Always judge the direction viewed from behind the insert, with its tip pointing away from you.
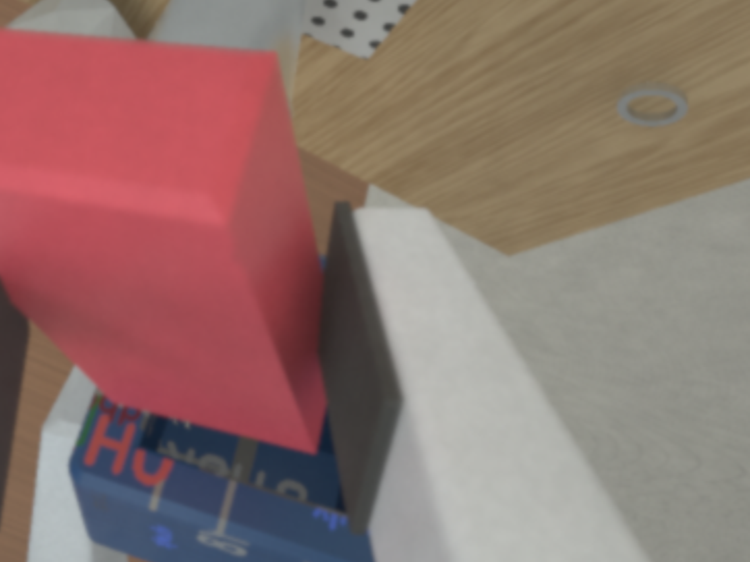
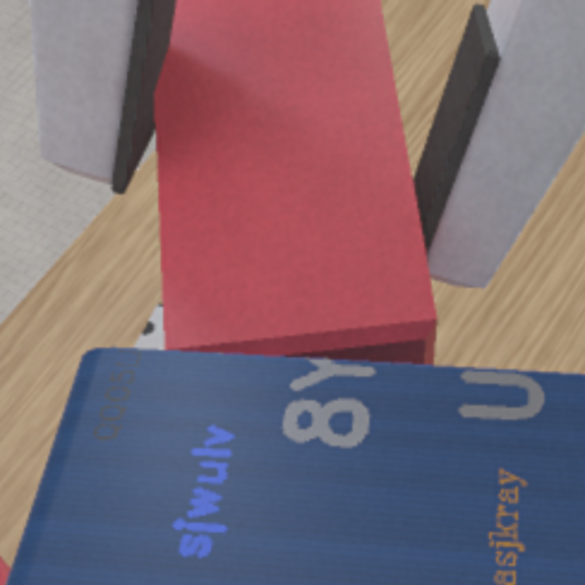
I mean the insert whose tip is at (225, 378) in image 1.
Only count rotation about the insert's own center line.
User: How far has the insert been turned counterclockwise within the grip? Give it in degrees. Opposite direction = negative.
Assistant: -17
